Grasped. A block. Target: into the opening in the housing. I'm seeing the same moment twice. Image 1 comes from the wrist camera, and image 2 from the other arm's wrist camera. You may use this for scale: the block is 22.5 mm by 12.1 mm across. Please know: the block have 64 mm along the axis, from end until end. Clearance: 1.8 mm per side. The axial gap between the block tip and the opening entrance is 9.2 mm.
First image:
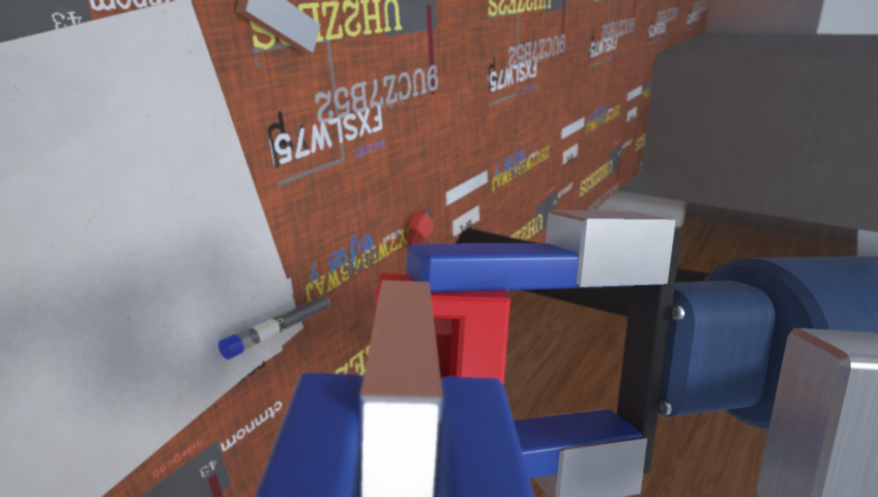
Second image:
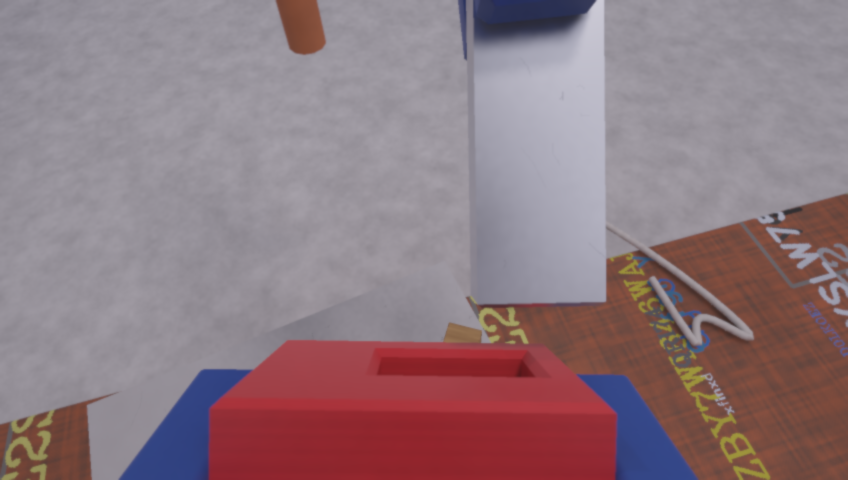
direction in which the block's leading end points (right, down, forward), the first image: [-0.05, -0.22, 0.97]
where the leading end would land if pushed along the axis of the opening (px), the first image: (404, 311)
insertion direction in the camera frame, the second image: [-0.02, 1.00, 0.03]
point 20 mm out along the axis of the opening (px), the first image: (432, 394)

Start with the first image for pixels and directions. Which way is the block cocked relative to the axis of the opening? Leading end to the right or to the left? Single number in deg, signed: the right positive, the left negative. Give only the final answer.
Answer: 0
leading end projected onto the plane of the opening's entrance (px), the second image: (533, 351)
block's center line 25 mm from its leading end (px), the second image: (532, 167)
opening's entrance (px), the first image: (430, 363)

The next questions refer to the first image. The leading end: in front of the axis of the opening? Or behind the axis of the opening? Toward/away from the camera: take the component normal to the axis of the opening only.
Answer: in front

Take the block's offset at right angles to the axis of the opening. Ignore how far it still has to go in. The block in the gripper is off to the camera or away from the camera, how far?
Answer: To the camera, 16 mm.
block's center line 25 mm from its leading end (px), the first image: (402, 360)
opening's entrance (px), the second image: (454, 361)
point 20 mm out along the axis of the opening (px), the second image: (457, 244)

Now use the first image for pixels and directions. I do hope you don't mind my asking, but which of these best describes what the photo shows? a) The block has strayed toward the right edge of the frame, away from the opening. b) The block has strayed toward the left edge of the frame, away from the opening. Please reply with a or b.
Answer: b
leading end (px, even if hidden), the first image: (404, 321)
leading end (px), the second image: (534, 302)

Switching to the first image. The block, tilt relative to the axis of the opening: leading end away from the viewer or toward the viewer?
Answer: toward

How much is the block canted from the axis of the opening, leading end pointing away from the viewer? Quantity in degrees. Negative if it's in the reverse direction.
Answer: -2
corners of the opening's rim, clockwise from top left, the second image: (381, 349), (521, 351), (541, 375), (374, 372)

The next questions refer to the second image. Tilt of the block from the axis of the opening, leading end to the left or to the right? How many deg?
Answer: 2° right

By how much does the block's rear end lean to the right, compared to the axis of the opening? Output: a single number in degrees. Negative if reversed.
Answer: -2

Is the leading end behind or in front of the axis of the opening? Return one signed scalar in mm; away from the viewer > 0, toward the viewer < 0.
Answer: +10

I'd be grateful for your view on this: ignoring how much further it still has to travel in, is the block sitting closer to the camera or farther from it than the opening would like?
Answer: farther
